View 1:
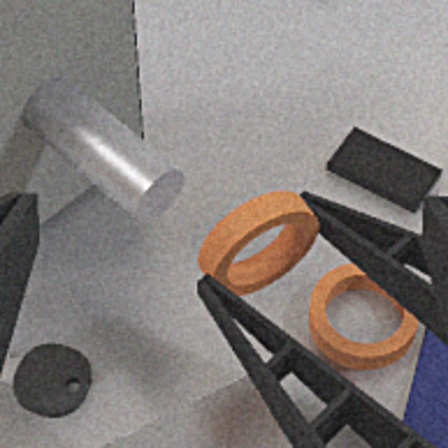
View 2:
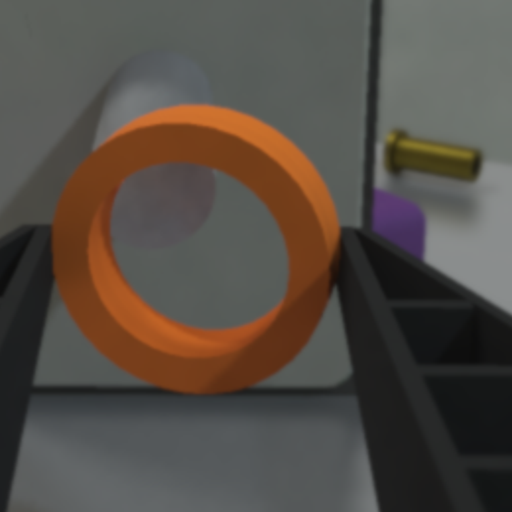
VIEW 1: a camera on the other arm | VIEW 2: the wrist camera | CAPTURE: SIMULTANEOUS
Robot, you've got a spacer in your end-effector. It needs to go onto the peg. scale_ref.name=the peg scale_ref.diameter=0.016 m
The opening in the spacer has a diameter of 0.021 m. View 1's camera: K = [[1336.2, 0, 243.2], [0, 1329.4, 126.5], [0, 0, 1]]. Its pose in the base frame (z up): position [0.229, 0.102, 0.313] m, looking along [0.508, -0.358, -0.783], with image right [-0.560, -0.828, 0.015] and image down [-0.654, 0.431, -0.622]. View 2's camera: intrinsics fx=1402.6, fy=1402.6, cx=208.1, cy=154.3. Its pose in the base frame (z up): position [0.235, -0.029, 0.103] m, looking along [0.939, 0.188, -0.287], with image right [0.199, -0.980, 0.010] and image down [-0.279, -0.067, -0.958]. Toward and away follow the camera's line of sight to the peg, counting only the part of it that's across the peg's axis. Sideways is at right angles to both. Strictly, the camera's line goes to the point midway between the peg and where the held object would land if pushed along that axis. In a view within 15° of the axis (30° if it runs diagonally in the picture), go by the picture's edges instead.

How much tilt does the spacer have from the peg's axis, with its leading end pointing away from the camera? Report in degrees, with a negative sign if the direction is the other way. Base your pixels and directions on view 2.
-1
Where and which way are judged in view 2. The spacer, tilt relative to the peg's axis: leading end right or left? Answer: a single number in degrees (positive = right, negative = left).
15
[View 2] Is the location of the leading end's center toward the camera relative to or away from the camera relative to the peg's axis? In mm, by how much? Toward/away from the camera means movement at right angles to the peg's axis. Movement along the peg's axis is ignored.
Toward, 2.5 mm
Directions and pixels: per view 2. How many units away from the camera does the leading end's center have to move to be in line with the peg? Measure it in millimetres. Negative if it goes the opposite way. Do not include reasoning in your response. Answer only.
2.5
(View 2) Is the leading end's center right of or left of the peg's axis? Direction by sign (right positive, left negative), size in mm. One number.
6.4
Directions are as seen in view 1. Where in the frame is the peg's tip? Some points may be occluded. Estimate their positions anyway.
(160, 196)
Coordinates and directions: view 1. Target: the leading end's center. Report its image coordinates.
(250, 233)
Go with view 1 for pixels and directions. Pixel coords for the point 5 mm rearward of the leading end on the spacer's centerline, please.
(261, 248)
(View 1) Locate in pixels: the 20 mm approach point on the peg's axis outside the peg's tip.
(219, 244)
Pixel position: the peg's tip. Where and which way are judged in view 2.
(150, 187)
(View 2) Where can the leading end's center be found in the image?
(204, 238)
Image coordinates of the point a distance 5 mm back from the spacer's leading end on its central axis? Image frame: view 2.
(192, 254)
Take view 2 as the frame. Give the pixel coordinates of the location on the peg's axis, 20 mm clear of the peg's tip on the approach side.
(144, 244)
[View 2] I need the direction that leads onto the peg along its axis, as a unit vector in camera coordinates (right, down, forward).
[-0.01, -0.29, 0.96]
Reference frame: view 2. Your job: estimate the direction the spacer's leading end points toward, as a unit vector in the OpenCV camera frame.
[0.25, -0.29, 0.92]
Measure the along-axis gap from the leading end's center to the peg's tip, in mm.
23.9 mm
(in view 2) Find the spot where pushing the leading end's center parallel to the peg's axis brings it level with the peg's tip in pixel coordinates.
(204, 170)
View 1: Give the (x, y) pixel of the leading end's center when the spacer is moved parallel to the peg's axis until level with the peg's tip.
(179, 175)
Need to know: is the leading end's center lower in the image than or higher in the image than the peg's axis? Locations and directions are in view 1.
Higher
